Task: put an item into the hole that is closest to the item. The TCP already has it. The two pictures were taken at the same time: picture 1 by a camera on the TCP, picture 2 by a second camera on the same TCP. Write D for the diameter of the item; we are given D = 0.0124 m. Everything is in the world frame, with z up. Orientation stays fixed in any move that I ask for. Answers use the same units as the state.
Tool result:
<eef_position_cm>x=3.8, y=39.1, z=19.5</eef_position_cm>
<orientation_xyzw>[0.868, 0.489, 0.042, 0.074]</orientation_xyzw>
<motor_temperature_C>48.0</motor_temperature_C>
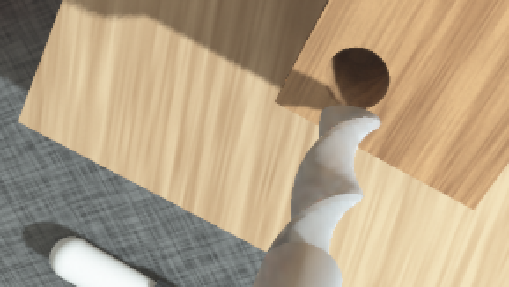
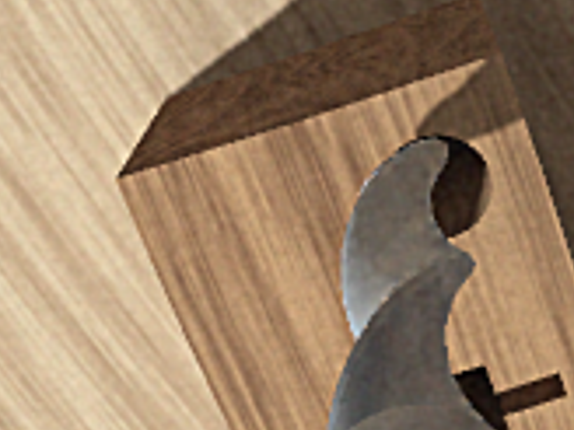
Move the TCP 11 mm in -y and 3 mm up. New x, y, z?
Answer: x=3.8, y=38.0, z=19.8
